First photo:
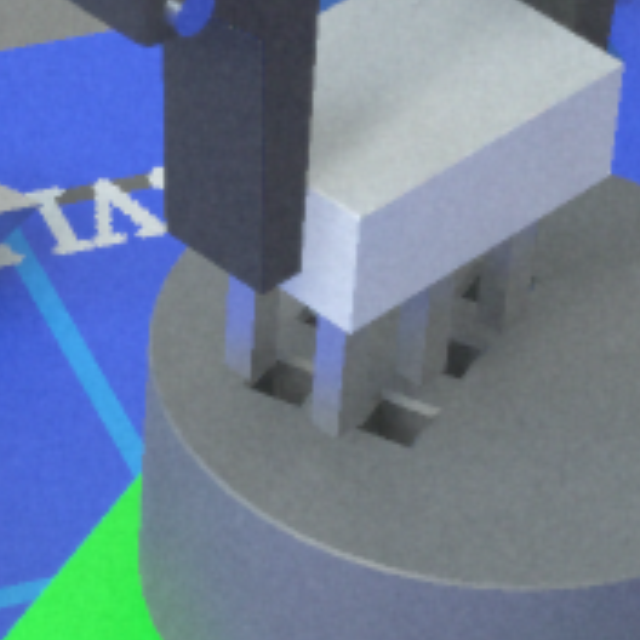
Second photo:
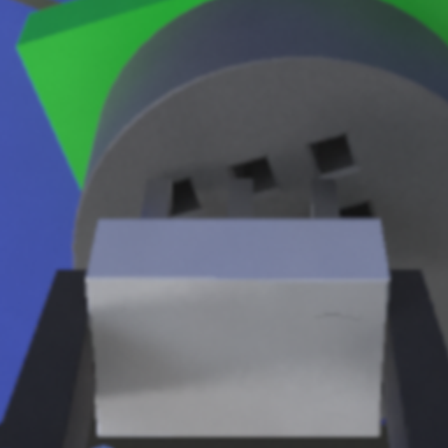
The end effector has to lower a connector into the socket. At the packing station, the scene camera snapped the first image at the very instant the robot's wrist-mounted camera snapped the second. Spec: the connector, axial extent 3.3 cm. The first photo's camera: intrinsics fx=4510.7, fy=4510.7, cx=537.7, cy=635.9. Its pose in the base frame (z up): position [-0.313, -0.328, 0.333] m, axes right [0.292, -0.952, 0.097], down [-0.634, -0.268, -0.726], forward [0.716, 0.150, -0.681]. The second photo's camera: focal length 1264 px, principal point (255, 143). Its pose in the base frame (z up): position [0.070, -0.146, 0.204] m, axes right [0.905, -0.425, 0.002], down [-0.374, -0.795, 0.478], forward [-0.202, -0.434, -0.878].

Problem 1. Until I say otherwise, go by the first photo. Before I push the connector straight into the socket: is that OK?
No. Turn the connector 18° counterclockwise, as seen from its back end. Move the connector 1.6 mm right and 3.7 mm farther from the camera. Then slide it straight in.
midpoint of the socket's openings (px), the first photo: (393, 331)
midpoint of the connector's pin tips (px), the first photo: (376, 341)
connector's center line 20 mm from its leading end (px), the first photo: (390, 183)
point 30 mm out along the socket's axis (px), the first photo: (416, 92)
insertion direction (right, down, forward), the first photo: [-0.10, 0.73, 0.68]
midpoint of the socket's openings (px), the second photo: (267, 212)
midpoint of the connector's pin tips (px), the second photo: (241, 224)
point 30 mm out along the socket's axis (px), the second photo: (269, 334)
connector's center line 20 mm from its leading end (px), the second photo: (239, 302)
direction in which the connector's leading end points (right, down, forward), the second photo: [0.00, -0.47, 0.88]
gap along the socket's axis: 1.5 mm
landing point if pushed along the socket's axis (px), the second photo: (241, 219)
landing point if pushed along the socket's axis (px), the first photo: (375, 353)
